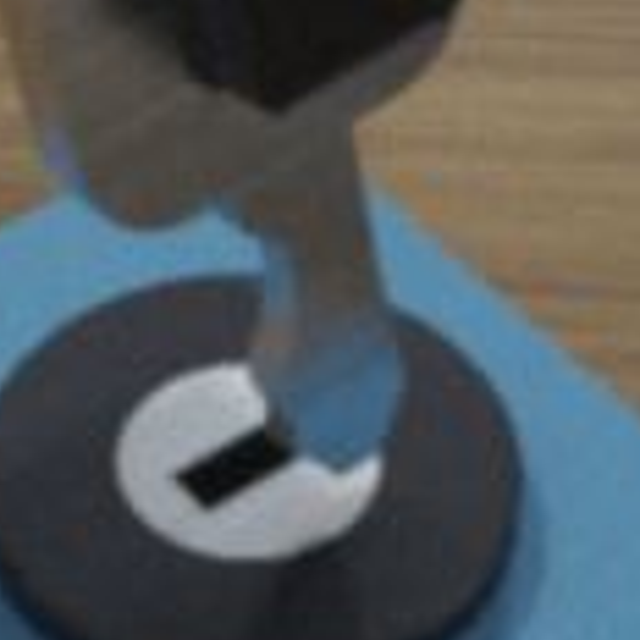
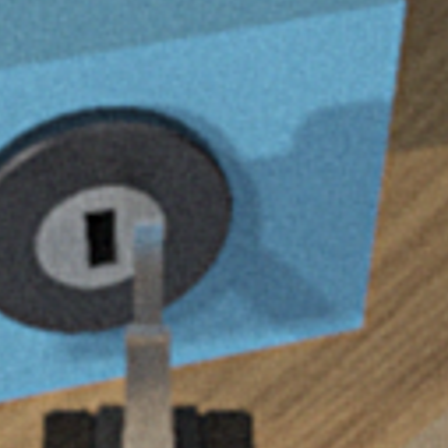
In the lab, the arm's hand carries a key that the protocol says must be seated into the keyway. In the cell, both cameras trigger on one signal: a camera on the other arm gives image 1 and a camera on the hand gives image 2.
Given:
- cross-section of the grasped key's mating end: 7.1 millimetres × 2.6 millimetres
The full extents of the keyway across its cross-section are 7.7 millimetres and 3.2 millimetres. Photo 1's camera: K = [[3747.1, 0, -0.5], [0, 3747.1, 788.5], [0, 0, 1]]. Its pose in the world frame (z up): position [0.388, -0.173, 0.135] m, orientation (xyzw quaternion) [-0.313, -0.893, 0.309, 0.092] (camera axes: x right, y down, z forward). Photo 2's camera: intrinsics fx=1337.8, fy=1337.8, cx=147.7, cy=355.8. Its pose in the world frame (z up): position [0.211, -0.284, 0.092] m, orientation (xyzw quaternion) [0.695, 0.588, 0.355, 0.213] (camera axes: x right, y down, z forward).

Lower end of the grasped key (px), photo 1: (341, 456)
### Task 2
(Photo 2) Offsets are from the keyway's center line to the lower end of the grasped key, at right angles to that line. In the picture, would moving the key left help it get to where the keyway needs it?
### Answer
Yes
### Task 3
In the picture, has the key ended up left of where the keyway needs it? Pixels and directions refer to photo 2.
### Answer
No
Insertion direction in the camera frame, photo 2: [-0.24, -0.71, 0.66]
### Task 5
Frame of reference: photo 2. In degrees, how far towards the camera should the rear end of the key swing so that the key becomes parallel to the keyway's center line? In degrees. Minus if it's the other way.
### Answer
1
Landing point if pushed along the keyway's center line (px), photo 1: (339, 488)
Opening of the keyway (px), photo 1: (247, 460)
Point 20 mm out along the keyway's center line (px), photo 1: (257, 166)
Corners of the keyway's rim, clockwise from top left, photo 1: (167, 476), (287, 407), (327, 444), (207, 514)
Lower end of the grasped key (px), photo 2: (148, 228)
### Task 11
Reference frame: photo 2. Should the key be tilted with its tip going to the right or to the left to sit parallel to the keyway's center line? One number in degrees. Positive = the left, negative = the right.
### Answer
15
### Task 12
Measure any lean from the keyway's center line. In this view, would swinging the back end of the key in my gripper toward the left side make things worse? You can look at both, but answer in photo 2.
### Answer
Yes
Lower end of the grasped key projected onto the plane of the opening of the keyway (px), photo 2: (142, 212)
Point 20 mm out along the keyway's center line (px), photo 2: (150, 384)
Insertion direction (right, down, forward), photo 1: [0.03, 0.61, 0.79]
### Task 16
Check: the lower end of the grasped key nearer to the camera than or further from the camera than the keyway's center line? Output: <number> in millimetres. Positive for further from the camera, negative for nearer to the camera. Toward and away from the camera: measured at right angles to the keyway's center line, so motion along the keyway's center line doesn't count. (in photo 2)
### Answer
-1.5
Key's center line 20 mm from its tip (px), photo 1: (268, 122)
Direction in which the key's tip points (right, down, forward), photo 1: [0.23, 0.71, 0.67]
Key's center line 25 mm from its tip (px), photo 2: (148, 438)
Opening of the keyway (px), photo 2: (101, 238)
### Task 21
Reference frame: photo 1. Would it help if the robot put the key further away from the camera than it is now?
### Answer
Yes
